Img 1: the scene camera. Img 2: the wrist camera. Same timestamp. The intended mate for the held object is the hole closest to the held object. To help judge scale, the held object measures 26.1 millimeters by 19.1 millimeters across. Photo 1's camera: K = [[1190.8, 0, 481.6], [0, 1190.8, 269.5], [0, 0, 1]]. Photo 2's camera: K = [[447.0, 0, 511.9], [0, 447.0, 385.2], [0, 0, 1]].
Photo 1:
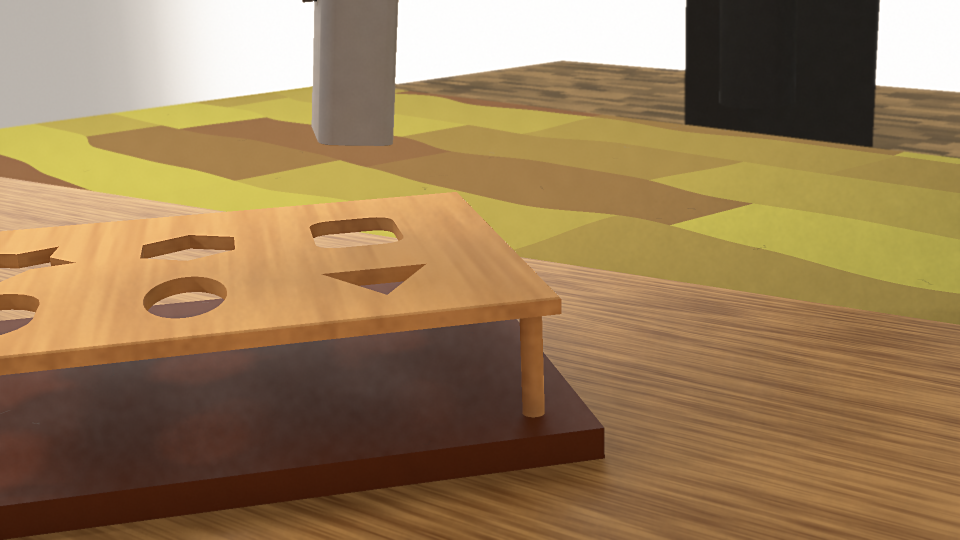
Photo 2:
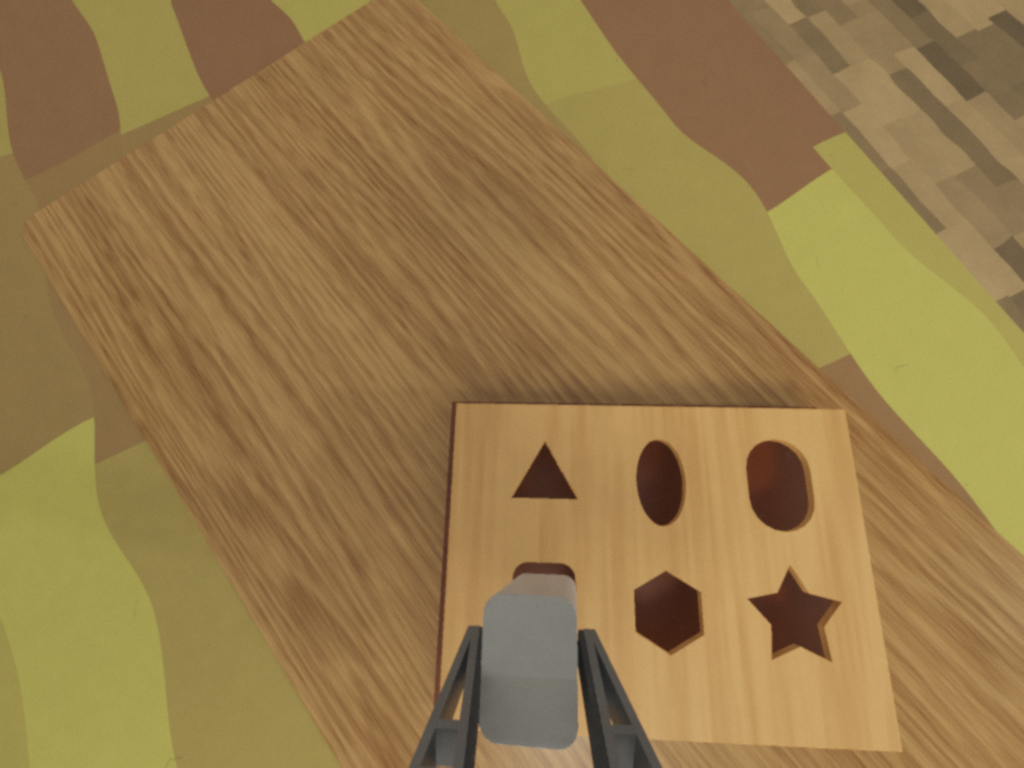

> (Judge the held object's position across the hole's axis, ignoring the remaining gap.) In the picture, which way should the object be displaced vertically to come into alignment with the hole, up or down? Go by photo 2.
Down
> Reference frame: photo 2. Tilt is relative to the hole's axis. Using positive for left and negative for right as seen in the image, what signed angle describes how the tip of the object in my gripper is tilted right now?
-5°
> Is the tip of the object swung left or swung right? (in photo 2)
It's swung right.
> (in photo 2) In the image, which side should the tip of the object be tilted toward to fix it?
Left
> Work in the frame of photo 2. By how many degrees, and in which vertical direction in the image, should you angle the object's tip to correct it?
3° up
